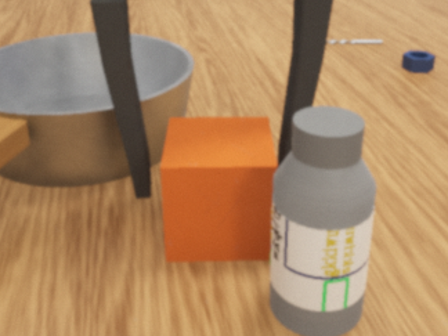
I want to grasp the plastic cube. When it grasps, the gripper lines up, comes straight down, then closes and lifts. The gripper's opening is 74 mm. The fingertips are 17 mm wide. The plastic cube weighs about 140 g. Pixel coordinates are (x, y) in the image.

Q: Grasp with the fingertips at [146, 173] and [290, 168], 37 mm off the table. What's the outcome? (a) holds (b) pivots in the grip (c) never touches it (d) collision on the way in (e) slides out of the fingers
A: a
